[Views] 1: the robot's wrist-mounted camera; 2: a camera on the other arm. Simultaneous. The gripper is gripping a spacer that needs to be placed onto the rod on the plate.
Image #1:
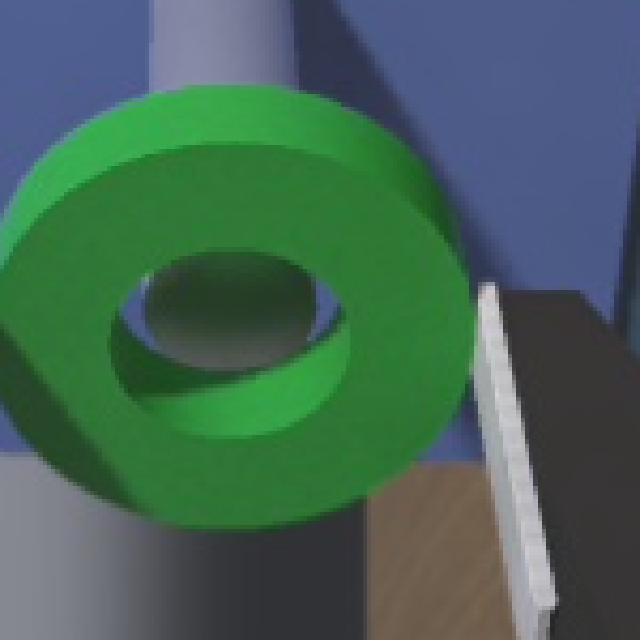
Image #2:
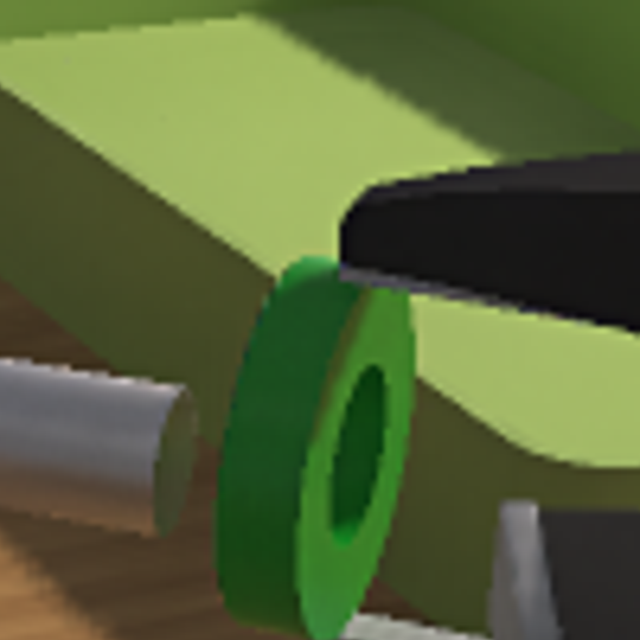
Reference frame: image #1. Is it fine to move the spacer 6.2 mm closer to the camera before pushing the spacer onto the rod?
No. That move goes the wrong way. Tilt the spacer's back end 3° closer to the camera, pivoting on its leading end. Move the spacer 6.2 mm farther from the camera. Then slide it straight on.
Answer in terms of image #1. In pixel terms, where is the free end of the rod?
(229, 308)
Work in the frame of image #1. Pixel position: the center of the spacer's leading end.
(227, 279)
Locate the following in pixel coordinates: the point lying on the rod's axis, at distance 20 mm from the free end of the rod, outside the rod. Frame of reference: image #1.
(235, 515)
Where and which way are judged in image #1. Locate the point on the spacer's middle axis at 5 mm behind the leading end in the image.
(229, 331)
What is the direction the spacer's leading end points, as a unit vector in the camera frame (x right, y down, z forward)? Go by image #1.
[0.01, -0.55, 0.83]
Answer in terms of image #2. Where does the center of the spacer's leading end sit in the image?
(276, 439)
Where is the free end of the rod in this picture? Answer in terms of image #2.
(174, 462)
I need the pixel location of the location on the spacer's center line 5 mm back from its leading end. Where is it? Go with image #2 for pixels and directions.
(341, 452)
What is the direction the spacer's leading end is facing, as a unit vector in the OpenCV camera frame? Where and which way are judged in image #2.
[-0.92, -0.17, 0.35]
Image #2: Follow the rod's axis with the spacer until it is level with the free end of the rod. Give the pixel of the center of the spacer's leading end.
(200, 427)
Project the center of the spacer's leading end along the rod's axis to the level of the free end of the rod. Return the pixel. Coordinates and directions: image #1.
(225, 225)
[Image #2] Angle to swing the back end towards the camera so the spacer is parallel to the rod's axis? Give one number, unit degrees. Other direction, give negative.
-2
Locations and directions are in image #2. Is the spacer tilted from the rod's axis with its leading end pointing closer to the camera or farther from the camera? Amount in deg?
2° farther
